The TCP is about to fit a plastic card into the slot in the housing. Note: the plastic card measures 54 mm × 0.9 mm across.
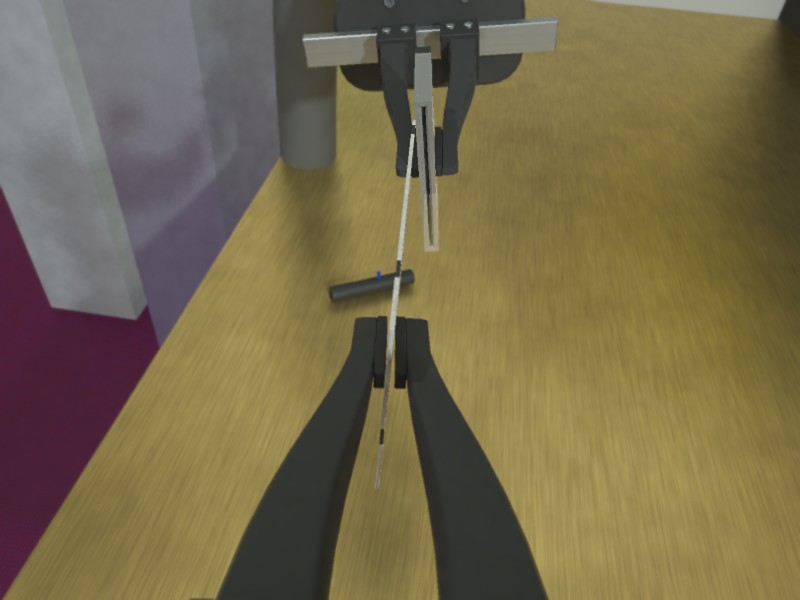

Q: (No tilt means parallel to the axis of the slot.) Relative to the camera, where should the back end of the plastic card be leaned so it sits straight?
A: Away from the camera
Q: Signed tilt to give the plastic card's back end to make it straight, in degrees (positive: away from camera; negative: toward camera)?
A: +3°
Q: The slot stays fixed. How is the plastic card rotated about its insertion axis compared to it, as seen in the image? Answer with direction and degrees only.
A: clockwise 9 degrees
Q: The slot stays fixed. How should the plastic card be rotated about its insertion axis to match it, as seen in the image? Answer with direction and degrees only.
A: counterclockwise 9 degrees
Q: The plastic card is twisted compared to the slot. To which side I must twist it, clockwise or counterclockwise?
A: Counterclockwise
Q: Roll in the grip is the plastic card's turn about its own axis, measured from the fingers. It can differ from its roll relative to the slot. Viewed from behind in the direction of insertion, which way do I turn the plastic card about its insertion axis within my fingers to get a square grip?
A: Anticlockwise
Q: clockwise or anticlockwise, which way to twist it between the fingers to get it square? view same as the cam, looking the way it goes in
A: anticlockwise
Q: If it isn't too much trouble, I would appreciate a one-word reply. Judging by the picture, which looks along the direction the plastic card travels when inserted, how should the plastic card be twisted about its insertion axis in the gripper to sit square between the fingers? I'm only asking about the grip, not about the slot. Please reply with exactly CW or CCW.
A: CCW
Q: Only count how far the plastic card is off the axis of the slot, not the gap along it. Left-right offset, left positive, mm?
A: 6.8 mm
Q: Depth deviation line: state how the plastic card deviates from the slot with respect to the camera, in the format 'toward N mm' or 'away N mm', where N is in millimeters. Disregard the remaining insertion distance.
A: toward 3.0 mm
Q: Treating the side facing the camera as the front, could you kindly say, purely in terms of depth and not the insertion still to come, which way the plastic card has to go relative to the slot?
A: Toward the back
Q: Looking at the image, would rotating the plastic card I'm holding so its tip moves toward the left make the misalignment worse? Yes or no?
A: No
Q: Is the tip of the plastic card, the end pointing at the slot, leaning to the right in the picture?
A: Yes
